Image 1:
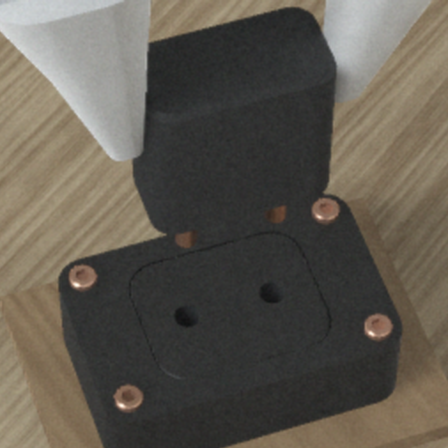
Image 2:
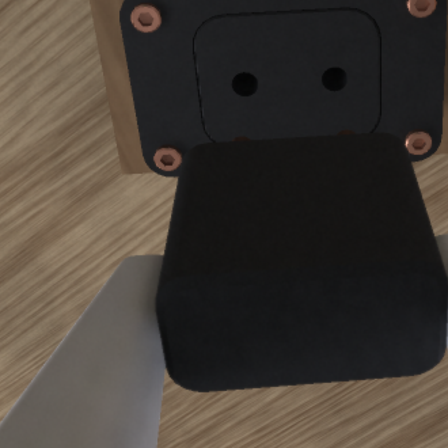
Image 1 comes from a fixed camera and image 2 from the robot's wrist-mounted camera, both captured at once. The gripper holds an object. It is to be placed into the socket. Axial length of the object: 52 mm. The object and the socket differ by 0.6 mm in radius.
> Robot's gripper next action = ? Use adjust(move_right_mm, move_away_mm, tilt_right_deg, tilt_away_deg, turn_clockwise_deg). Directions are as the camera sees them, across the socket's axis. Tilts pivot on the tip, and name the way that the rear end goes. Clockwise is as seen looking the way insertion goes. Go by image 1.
adjust(-0.1, 0.0, 0, 0, 0)
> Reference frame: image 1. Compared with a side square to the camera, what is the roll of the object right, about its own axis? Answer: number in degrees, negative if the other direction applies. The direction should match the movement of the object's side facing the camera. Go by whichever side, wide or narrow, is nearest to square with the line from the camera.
+19
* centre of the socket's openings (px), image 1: [229, 304]
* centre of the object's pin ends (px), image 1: [230, 228]
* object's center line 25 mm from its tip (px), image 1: [231, 151]
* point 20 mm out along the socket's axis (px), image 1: [230, 248]
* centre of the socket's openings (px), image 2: [290, 81]
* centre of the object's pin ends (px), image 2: [294, 142]
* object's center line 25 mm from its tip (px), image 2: [298, 217]
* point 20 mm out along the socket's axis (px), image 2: [292, 124]
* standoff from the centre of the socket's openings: 27.1 mm
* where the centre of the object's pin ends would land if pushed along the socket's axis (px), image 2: [290, 81]
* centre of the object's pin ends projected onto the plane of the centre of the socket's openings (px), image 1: [230, 304]
